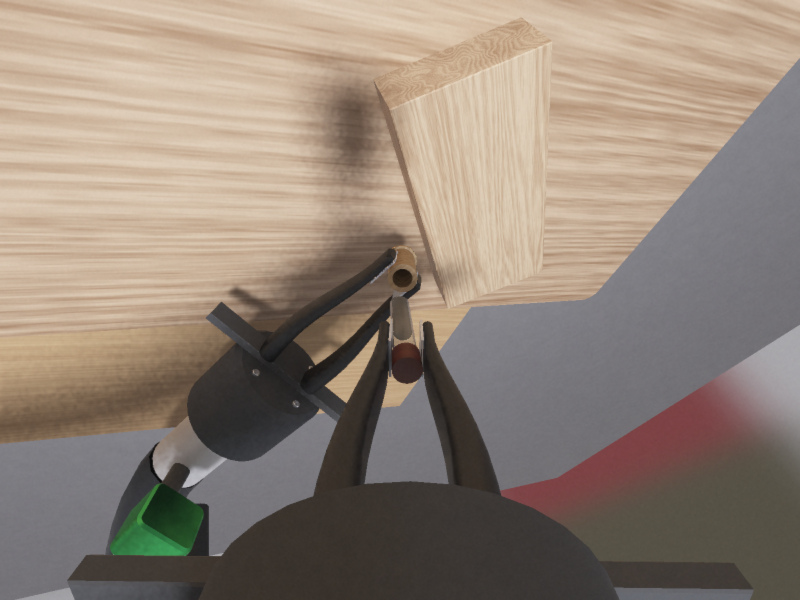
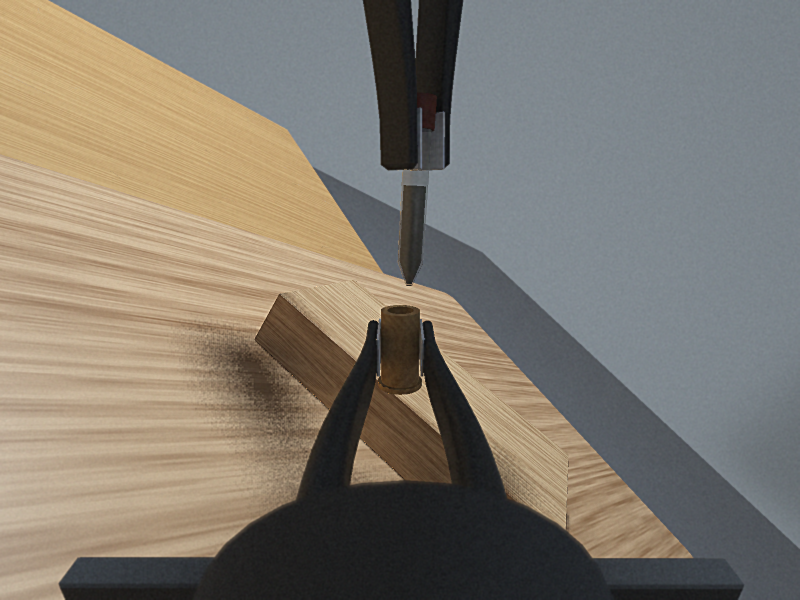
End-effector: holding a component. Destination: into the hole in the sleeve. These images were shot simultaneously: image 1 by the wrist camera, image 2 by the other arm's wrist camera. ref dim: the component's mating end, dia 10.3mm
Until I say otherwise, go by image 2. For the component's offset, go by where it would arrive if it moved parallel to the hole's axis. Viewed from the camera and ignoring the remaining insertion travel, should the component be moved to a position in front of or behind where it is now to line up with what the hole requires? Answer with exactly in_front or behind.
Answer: behind
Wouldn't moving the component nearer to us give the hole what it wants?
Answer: No
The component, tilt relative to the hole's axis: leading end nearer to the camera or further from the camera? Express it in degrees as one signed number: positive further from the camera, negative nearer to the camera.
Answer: -1
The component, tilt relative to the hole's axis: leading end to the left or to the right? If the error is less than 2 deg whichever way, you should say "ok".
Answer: left
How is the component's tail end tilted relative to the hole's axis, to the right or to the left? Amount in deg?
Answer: right, 3 deg
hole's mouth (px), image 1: (402, 278)
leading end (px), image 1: (398, 297)
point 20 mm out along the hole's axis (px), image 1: (403, 291)
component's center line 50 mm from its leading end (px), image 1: (404, 343)
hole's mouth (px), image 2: (400, 310)
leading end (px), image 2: (408, 285)
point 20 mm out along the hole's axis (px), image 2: (400, 264)
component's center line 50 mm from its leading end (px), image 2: (416, 156)
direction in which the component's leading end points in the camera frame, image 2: [-0.05, 0.97, 0.25]
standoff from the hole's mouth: 12.4 mm
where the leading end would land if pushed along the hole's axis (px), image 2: (408, 314)
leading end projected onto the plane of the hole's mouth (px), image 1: (398, 289)
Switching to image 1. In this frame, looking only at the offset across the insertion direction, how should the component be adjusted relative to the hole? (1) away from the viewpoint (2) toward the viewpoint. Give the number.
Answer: 2
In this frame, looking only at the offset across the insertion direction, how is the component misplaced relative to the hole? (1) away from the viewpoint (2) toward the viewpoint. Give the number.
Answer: 1
